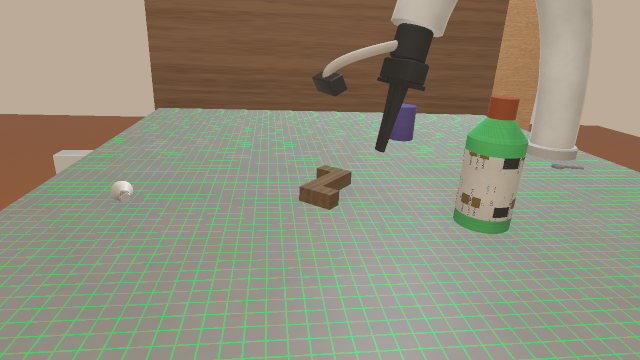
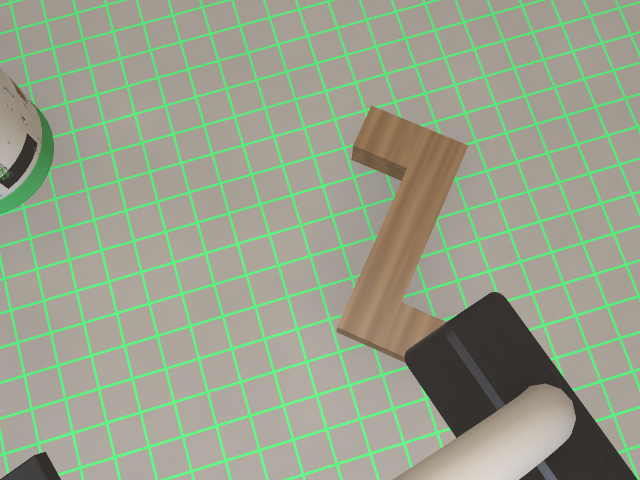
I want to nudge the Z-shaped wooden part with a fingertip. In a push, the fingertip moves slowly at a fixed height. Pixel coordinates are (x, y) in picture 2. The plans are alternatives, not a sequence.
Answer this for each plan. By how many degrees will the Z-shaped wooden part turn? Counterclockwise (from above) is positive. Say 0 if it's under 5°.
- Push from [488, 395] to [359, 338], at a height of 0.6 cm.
-31
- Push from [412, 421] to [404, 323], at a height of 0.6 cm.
0
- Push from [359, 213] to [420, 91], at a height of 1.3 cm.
-22
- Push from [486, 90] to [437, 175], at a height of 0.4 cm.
0
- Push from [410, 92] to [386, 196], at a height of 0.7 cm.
8
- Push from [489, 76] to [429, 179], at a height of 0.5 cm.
0
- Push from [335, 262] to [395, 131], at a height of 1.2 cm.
-12
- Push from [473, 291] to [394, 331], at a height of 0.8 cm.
-21
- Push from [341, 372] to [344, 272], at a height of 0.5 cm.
-19
